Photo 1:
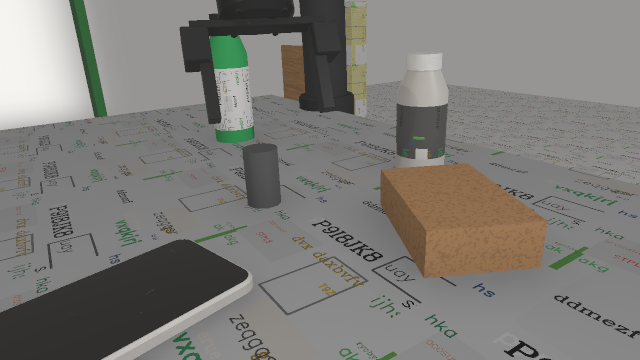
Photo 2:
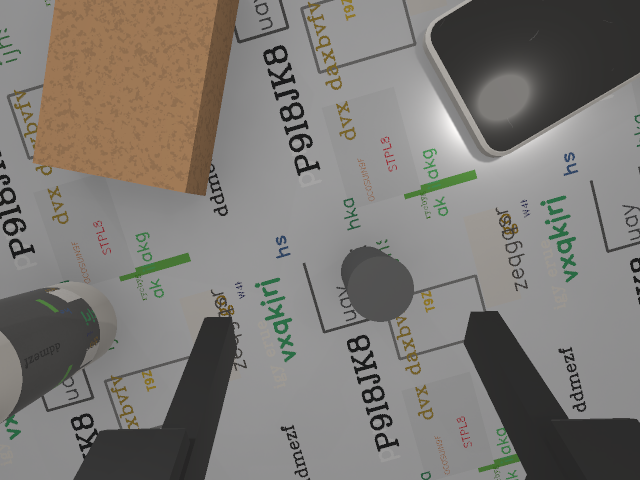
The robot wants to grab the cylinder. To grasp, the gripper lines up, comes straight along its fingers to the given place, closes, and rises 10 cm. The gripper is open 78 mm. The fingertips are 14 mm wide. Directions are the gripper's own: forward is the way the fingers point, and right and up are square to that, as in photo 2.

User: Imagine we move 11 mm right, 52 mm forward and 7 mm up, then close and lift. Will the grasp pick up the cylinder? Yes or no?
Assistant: Yes

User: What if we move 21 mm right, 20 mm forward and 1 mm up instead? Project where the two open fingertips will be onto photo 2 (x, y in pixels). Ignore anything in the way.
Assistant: (299, 292) and (503, 288)

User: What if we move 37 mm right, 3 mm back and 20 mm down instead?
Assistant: (343, 378) and (562, 373)
